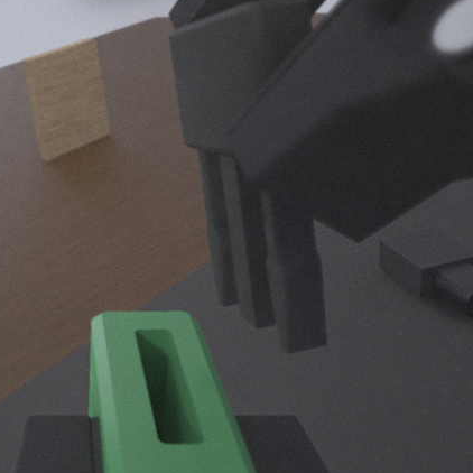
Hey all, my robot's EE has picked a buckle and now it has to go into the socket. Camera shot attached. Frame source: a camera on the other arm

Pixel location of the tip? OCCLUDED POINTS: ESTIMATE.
(266, 321)
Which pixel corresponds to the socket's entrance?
(165, 379)
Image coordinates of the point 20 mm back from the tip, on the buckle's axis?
(250, 190)
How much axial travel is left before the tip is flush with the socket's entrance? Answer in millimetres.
9.0 mm
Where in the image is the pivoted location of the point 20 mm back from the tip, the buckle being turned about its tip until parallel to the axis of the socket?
(286, 199)
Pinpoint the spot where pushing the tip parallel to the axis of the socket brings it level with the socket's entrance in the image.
(258, 369)
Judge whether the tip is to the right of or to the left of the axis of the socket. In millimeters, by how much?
right, 13.3 mm
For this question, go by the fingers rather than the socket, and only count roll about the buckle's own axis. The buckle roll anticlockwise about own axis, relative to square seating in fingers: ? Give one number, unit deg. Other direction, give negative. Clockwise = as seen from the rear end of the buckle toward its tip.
14
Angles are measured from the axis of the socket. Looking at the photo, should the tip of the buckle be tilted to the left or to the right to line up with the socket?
To the left.
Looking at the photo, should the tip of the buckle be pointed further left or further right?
It should be pointed further left.
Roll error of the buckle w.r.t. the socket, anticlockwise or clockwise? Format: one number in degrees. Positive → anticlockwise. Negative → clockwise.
10
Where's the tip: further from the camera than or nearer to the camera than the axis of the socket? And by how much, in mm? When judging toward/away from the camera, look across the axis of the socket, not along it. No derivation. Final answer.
further, 7.0 mm
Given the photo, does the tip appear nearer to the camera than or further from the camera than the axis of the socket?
further
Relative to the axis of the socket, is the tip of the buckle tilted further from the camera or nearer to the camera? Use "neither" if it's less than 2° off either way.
nearer
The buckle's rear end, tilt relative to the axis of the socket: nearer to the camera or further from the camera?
further
